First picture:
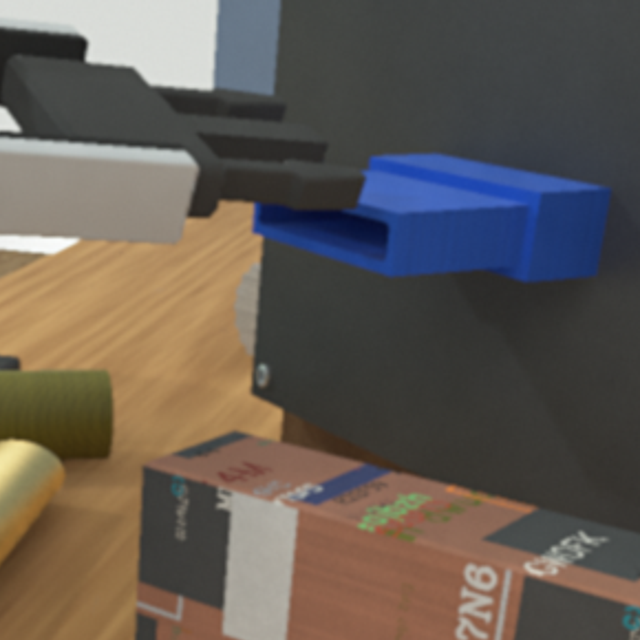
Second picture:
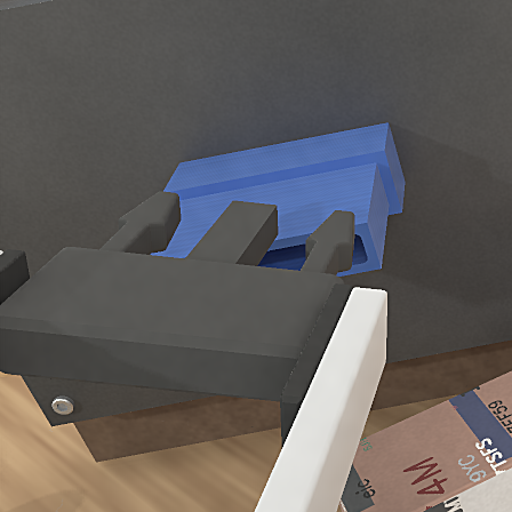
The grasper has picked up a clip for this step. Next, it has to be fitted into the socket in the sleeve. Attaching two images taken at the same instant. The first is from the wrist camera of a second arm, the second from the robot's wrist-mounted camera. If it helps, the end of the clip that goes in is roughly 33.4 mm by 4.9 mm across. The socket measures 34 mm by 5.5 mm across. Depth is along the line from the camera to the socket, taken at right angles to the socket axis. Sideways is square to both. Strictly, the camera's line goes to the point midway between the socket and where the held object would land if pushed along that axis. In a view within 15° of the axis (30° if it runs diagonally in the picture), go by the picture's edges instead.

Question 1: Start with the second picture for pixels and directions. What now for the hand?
Tilt the clip's back end 7 degrees to the right, pivoting on its leading end. Turn it 16 degrees anticlockwise, as seen from its back end. Move the clip 3.4 mm to the right and 11.1 mm further from the camera. Then push it straight in.
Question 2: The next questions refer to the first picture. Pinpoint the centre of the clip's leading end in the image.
[315, 150]
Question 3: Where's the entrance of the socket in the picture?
[319, 223]
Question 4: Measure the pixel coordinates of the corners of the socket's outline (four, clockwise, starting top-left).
[260, 188], [390, 223], [385, 262], [258, 224]
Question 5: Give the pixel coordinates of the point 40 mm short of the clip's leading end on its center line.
[57, 130]
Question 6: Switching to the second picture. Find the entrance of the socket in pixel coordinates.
[263, 267]
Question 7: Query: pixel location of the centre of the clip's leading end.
[256, 216]
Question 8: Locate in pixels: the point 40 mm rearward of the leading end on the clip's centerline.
[155, 352]
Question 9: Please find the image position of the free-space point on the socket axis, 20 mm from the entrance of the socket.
[240, 336]
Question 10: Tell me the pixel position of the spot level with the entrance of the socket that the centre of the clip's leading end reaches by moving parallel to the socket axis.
[261, 203]
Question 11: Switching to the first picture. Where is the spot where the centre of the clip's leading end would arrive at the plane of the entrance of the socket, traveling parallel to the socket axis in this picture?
[340, 149]
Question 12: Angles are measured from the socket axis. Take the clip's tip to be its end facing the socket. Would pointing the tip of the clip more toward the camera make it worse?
Yes
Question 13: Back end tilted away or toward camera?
away
